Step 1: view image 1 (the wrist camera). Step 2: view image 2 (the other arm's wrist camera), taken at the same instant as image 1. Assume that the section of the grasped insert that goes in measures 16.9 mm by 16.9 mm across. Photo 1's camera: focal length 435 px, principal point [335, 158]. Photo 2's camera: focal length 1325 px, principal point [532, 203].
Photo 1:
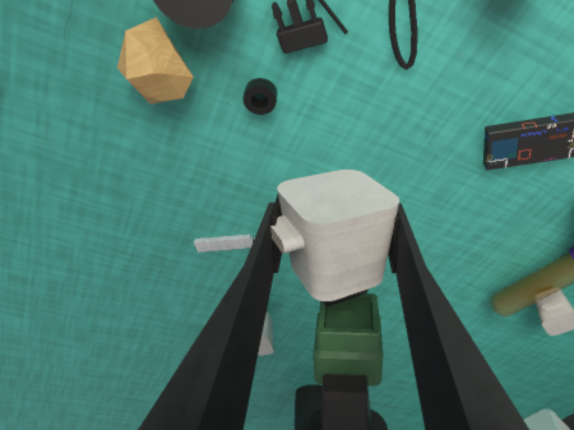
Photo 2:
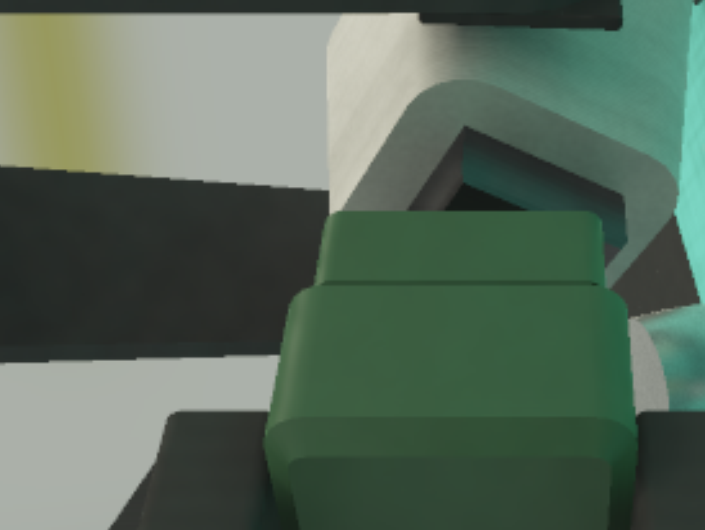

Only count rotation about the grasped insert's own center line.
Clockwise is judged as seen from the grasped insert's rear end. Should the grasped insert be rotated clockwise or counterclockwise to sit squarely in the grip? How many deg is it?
27.3 deg clockwise

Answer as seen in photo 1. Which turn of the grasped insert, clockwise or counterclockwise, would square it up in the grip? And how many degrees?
27.3 deg clockwise

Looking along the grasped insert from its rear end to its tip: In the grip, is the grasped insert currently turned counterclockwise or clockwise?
Counterclockwise
